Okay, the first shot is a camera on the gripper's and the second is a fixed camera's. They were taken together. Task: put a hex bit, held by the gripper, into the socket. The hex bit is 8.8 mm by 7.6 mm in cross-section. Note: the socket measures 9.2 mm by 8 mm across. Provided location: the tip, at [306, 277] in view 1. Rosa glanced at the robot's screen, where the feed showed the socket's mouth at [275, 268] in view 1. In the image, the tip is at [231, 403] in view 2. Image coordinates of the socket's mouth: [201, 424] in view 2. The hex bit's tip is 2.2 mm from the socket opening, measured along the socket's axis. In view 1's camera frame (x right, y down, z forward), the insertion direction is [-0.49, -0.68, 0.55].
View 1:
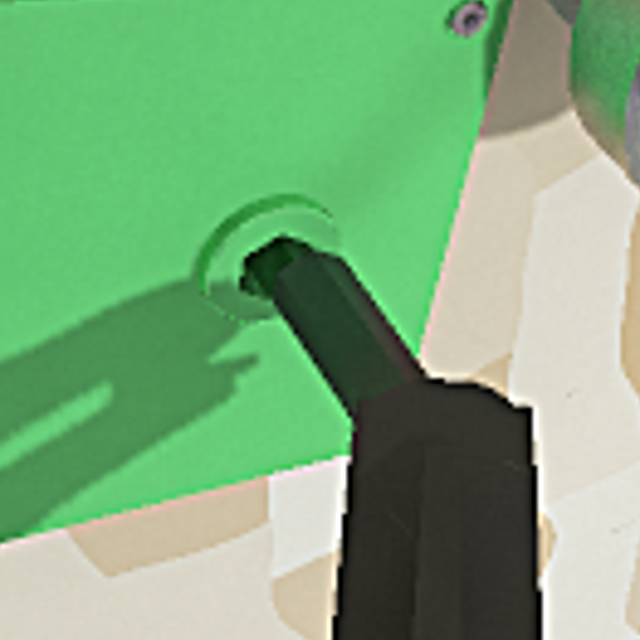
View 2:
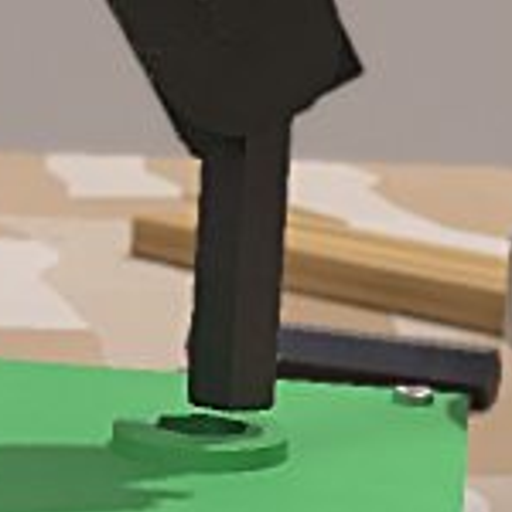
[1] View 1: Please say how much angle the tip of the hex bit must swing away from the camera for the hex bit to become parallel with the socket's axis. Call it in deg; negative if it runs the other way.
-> 0
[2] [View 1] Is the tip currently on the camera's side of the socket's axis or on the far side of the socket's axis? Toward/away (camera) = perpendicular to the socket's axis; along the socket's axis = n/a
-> Far side
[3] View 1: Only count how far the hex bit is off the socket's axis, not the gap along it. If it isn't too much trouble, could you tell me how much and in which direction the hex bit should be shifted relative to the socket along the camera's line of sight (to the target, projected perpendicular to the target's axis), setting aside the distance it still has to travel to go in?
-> 1 mm toward the camera
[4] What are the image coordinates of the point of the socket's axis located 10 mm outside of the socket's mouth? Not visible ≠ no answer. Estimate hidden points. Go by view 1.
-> [317, 329]
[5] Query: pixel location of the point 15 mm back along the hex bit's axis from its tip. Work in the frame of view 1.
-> [371, 371]
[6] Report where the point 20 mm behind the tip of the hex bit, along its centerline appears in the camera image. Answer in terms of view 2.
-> [244, 179]
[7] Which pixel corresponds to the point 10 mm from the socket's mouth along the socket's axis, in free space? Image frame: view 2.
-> [207, 314]
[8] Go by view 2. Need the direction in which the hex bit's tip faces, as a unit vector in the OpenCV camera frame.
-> [-0.06, 0.98, 0.17]
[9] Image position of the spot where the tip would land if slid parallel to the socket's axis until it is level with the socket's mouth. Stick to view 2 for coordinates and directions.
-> [229, 427]
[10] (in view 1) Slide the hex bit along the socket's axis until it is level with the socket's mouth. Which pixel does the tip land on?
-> [297, 264]
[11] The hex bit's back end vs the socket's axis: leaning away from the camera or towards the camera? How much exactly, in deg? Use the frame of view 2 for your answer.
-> 0°
